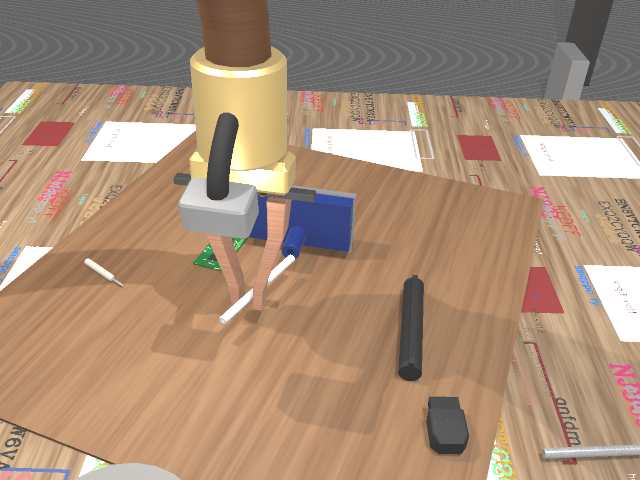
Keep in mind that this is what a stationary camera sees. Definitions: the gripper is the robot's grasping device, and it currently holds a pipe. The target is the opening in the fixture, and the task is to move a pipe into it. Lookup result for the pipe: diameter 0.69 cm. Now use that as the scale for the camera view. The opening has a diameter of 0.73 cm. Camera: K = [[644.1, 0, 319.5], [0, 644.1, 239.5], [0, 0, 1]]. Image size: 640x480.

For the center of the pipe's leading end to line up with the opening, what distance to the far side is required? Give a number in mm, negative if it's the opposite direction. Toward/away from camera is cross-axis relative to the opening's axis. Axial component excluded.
1.7
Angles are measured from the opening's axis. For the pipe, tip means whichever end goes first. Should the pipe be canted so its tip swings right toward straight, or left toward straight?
Left
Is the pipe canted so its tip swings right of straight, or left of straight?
Right
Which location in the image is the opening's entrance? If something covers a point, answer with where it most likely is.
[290, 252]
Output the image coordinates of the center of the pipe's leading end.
[291, 257]
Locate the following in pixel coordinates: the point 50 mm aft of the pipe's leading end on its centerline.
[257, 288]
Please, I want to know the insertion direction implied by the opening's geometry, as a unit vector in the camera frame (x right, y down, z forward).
[0.21, -0.58, 0.79]
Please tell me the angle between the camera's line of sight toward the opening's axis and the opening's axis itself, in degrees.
40°
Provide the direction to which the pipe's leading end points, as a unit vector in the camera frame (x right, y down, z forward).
[0.54, -0.50, 0.68]
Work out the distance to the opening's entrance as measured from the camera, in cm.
58.3 cm
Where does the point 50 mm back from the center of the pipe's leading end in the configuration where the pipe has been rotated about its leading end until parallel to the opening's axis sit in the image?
[277, 294]
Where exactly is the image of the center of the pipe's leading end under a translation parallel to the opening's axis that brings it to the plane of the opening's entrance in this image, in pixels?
[294, 252]
